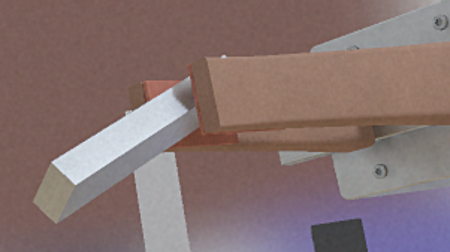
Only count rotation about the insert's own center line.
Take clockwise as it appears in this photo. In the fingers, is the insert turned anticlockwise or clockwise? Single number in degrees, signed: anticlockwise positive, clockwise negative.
+31
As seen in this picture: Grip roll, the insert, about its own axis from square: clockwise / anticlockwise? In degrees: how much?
31° anticlockwise
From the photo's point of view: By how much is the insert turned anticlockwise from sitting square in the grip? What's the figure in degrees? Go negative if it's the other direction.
+31
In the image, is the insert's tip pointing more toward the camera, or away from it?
Toward
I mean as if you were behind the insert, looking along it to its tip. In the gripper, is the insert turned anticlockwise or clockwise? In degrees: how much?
31° clockwise
